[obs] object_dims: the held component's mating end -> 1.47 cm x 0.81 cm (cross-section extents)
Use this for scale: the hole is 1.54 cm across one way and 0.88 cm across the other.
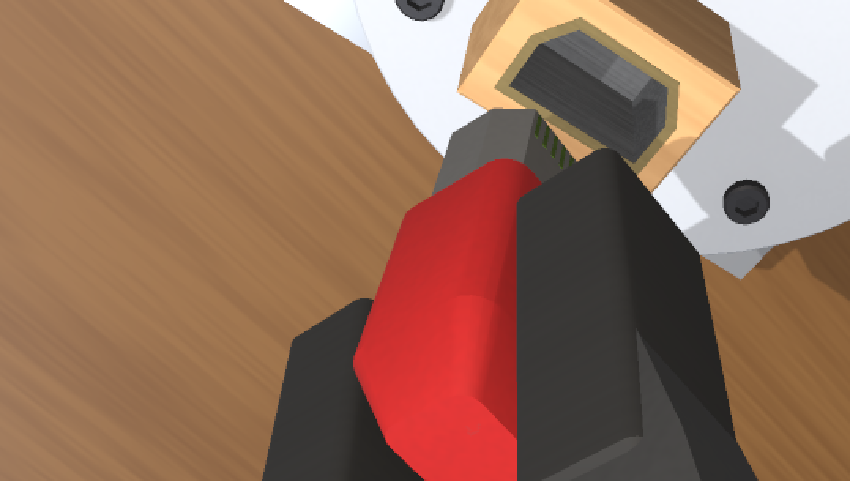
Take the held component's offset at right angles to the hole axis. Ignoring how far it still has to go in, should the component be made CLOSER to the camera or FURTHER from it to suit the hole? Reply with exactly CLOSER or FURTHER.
CLOSER
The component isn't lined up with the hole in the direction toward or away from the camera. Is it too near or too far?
Too far
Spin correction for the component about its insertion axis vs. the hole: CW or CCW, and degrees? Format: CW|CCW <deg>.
CCW 20.3
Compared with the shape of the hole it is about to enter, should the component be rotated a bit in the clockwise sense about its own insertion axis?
No
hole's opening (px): (597, 92)
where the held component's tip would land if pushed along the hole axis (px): (539, 116)
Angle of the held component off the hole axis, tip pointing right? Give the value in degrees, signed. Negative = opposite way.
3.4
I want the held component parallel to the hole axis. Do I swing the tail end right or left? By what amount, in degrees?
3.4° right
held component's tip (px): (533, 169)
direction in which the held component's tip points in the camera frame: [0.11, -0.64, 0.76]
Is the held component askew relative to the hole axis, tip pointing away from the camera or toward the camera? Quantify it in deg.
1.8° toward
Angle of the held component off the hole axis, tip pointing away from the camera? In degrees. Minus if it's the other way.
-1.8
